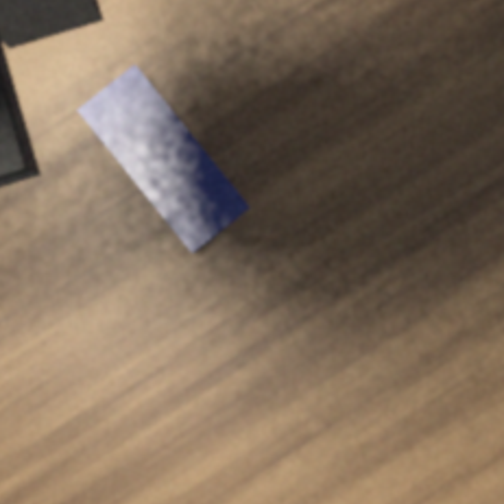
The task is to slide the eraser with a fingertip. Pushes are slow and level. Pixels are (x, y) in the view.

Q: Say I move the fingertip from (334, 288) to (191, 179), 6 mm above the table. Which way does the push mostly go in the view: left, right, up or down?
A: left

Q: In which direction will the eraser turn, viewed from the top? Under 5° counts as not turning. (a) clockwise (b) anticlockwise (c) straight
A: c
